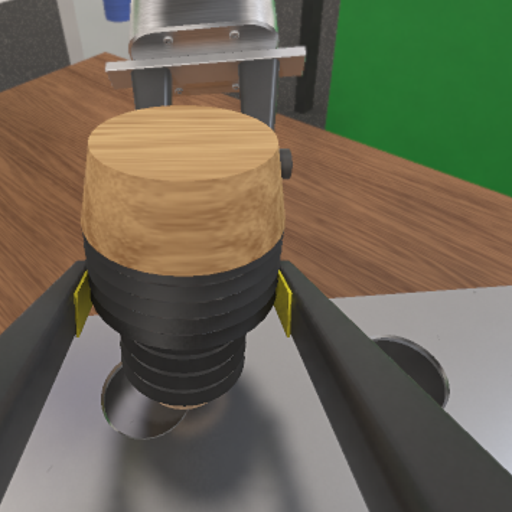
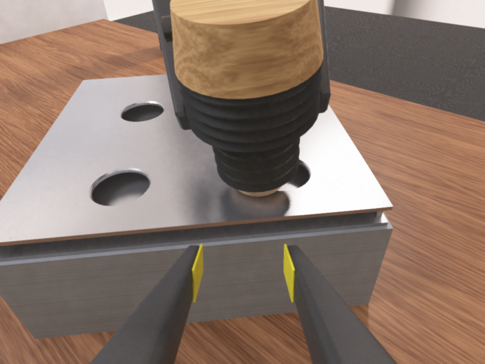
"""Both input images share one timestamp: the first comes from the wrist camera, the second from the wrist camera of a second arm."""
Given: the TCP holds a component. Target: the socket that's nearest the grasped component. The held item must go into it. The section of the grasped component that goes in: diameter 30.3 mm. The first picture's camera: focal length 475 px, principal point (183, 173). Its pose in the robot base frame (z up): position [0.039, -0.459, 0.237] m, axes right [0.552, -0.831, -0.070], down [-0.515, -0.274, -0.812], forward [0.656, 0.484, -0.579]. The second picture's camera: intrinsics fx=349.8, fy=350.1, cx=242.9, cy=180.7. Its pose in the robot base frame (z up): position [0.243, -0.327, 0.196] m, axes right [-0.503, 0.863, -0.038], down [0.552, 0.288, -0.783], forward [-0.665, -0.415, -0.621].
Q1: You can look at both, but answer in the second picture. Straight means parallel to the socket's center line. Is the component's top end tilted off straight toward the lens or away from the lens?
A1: Toward the lens, 9 degrees.
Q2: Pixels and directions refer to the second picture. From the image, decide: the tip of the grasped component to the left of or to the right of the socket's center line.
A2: left
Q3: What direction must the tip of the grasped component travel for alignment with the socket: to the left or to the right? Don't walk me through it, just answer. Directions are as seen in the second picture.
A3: right
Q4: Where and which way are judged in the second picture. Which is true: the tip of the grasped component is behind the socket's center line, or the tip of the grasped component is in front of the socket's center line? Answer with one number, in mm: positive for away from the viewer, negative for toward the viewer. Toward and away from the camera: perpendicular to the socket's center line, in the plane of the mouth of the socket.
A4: -6.7
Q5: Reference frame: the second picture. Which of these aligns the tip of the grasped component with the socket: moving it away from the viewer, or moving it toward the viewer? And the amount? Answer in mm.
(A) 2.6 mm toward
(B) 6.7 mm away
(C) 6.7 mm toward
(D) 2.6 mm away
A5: B
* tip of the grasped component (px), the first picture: (183, 372)
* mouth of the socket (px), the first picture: (146, 391)
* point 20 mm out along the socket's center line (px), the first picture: (140, 358)
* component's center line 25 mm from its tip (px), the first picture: (183, 320)
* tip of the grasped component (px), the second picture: (259, 175)
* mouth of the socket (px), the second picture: (281, 171)
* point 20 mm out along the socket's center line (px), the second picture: (282, 140)
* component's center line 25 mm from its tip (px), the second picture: (255, 139)
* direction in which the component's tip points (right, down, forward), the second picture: [0.10, 0.68, 0.73]
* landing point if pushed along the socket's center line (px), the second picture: (259, 179)
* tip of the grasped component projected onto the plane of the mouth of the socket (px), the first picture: (183, 376)
